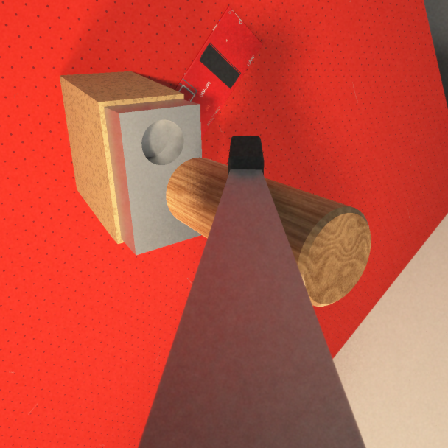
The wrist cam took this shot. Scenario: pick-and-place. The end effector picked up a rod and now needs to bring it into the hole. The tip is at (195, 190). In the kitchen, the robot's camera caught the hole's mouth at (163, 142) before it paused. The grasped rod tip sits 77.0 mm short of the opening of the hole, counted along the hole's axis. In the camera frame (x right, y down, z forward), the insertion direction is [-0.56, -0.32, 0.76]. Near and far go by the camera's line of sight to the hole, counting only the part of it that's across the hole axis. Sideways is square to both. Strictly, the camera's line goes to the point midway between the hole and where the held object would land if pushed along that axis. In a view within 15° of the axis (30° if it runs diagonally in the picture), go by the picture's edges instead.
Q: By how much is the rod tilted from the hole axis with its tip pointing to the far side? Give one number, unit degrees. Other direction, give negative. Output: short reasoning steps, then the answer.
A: Tip at (195, 190)
50 mm back along its center line: (292, 236)
If it were straight, that would be at (291, 248)
The difference has a component of 4.1 px to the near side
At about 2.55 px/mm, that's 4.1 / 2.55 = 1.6 mm
Its rear end leans asin(1.6 / 50) = 2° that way, so its tip points to the far side
Final answer: 2

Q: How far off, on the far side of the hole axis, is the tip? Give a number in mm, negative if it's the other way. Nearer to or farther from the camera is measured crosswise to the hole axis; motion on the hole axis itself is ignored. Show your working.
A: Tip at (195, 190), hole at (163, 142)
Gap along the axis ≈ 77.0 mm
Pushed straight in, it lands at (120, 144)
Its miss has a component of 37.1 px to the near side
Scale that way ≈ 1.82 px/mm
Offset = 37.1 / 1.82 = 20.4 mm
Final answer: -20.4

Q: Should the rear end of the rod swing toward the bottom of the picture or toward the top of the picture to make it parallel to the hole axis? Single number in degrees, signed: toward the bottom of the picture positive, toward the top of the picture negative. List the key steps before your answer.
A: Tip at (195, 190)
50 mm back along its center line: (292, 236)
If it were straight, that would be at (291, 248)
The difference has a component of 10.9 px toward the top of the picture
At about 3.92 px/mm, that's 10.9 / 3.92 = 2.8 mm
Its rear end leans asin(2.8 / 50) = 3° that way, so its tip points toward the bottom of the picture
Final answer: 3
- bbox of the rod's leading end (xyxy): [167, 160, 221, 219]
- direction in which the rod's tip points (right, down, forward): [-0.57, -0.26, 0.78]
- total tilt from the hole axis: 4 deg
